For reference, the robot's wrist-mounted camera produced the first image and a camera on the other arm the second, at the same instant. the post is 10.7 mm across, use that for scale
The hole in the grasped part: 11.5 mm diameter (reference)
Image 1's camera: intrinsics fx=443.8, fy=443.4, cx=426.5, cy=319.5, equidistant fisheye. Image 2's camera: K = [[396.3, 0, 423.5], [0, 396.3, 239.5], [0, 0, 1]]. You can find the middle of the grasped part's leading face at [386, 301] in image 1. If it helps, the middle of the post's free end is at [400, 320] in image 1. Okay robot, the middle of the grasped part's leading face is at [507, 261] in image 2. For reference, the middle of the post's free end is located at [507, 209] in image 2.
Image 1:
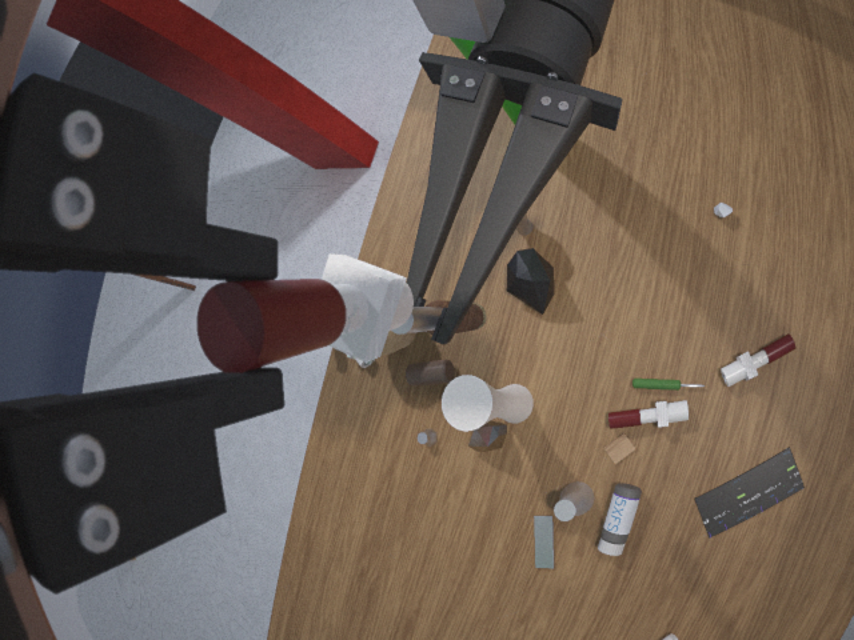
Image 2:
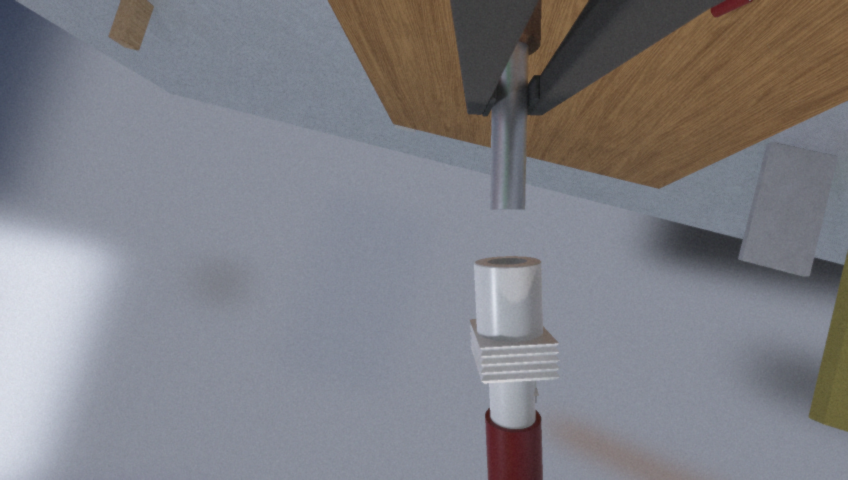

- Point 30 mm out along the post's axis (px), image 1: [364, 321]
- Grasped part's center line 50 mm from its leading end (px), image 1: [311, 314]
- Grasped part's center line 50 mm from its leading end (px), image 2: [512, 421]
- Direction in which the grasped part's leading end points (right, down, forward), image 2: [-0.06, -0.99, -0.11]
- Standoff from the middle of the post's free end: 15.3 mm
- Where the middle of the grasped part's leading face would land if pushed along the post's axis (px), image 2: [508, 209]
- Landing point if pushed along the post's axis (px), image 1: [403, 302]
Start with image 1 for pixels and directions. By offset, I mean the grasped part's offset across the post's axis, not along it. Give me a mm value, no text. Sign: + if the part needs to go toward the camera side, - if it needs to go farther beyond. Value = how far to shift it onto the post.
-1.3
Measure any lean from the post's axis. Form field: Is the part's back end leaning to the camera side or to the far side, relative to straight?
The back end leans 2° to the camera side.
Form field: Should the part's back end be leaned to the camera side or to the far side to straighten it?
The back end should be leaned 2° to the far side.
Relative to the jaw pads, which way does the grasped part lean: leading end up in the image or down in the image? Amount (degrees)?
Up, 5°
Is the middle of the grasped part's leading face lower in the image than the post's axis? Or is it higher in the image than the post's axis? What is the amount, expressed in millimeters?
Higher, 6.6 mm
